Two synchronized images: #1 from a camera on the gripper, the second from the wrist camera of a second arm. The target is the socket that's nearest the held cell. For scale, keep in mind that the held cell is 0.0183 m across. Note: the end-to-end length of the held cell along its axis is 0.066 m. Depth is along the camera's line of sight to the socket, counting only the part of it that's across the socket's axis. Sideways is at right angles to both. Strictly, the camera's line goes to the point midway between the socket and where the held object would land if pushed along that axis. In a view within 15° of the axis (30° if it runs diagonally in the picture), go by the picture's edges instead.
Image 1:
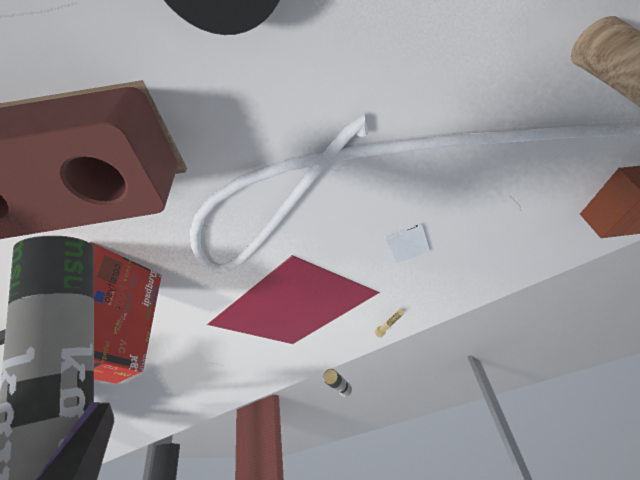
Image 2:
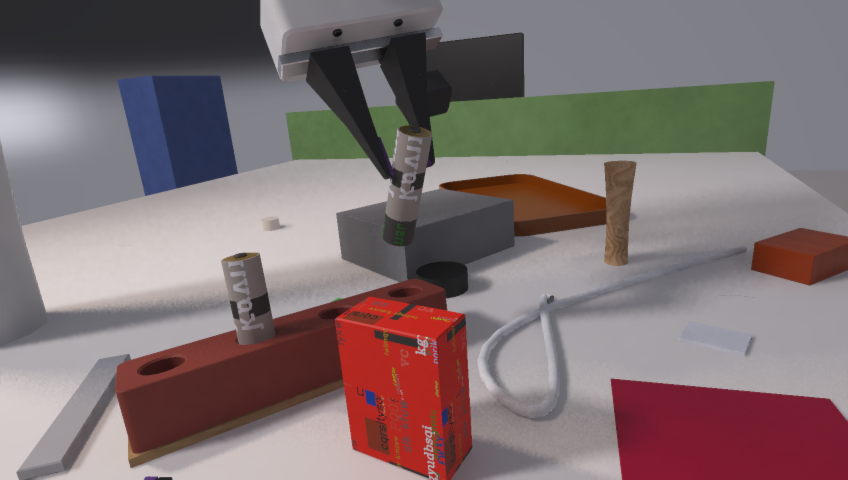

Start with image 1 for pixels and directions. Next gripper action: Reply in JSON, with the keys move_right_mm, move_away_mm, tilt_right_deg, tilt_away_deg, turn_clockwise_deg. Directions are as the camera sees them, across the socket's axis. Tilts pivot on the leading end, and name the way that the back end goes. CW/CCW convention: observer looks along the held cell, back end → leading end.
{"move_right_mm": 0.1, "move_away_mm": 0.0, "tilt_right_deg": -21, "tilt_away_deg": -13, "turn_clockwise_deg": 0}
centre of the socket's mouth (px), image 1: [95, 181]
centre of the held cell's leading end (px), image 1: [56, 247]
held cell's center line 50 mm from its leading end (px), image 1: [47, 443]
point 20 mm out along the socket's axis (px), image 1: [73, 219]
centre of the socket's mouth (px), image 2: [405, 291]
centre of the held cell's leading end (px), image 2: [397, 238]
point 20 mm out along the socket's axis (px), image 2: [400, 259]
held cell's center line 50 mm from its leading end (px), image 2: [410, 158]
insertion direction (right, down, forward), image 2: [0.12, 0.97, 0.21]
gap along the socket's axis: 32.5 mm
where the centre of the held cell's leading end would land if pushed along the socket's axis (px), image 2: [404, 291]
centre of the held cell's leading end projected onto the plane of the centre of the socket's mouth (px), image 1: [94, 181]

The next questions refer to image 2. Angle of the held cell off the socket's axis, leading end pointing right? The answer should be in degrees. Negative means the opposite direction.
-14

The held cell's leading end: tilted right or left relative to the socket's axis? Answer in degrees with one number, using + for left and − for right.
14

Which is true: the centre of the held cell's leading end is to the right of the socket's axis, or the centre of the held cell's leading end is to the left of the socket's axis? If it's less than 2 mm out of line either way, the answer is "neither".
neither
